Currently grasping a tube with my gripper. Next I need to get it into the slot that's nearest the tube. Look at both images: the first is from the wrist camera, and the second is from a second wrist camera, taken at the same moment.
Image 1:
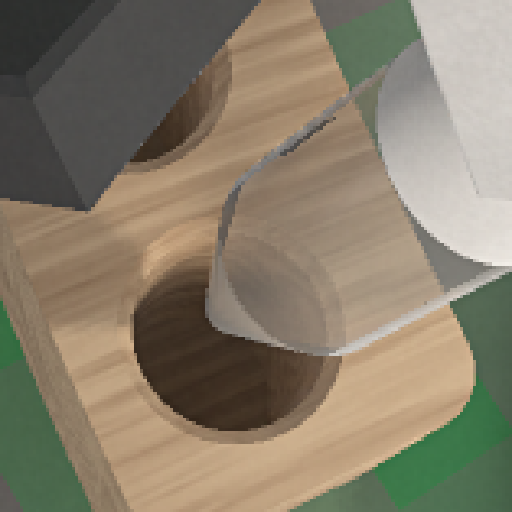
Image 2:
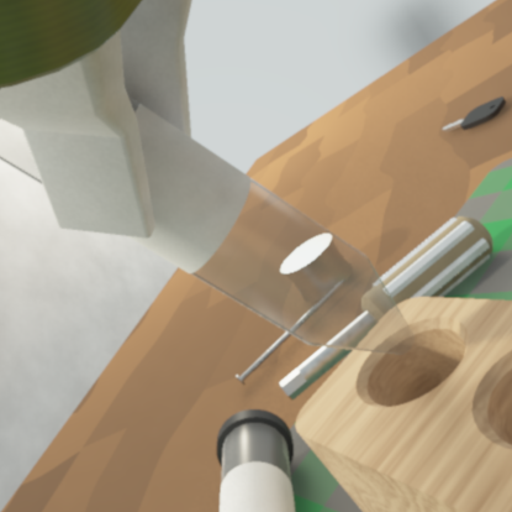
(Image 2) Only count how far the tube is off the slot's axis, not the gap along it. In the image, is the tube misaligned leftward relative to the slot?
No
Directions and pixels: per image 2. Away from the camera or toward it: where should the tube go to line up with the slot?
Away from it
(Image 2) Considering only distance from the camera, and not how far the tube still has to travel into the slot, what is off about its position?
It is too close to the camera
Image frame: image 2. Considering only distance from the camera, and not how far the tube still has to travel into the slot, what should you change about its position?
Move it farther from the camera
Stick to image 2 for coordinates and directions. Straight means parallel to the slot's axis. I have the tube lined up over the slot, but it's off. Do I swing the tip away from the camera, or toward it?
Toward the camera.
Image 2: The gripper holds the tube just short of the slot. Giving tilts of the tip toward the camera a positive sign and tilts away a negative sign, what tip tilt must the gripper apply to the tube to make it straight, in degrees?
+6°
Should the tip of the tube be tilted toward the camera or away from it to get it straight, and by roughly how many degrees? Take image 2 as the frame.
Toward the camera, 6°
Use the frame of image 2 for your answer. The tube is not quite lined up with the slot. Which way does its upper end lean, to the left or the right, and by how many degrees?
To the left, 19°
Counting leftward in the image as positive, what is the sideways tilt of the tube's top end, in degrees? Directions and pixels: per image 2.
19°
